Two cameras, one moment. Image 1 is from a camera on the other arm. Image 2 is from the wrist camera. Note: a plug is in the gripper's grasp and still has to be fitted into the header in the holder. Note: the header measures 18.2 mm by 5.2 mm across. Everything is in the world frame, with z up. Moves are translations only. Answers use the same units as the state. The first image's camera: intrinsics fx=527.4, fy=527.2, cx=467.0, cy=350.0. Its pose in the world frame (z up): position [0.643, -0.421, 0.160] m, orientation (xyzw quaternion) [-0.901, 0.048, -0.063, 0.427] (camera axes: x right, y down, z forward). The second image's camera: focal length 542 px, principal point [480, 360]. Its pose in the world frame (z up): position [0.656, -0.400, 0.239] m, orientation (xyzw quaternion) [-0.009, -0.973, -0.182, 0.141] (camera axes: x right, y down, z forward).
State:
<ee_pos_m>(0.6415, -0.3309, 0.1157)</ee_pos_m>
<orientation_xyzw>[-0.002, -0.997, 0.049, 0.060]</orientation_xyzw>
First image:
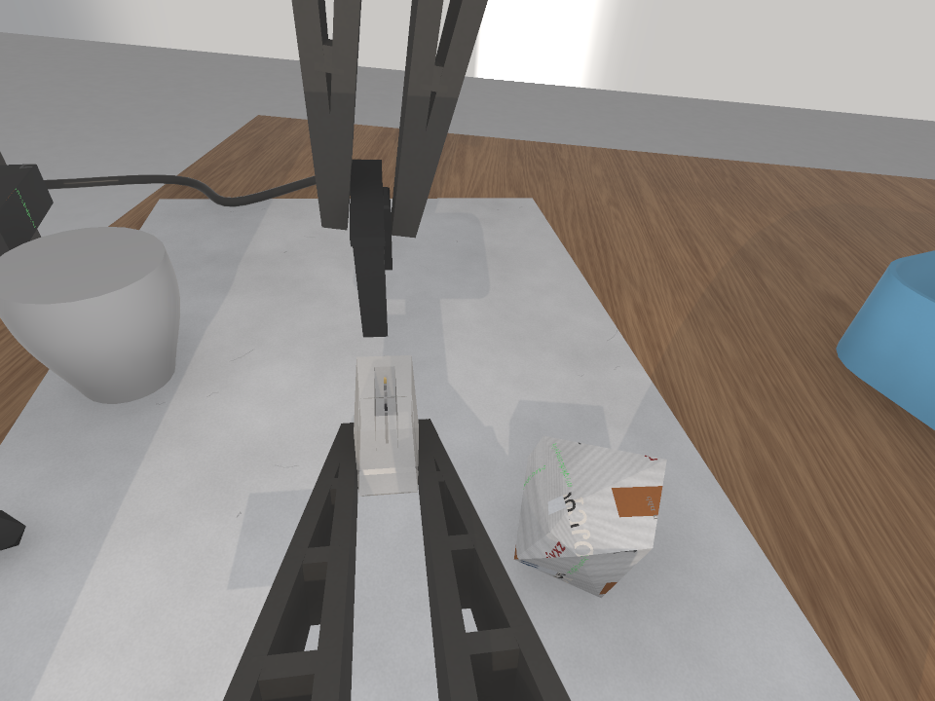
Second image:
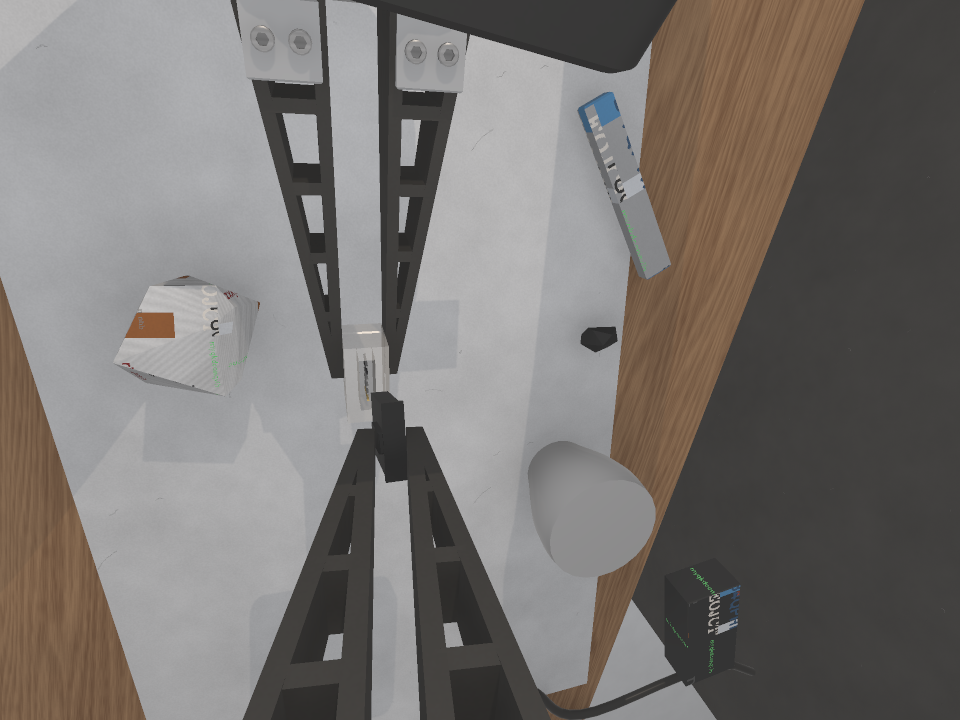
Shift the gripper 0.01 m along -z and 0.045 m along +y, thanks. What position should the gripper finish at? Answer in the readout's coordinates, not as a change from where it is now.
(0.6415, -0.2859, 0.1057)

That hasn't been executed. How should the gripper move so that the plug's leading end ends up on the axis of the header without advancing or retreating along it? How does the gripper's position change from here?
(0.0017, -0.0001, 0.0000)
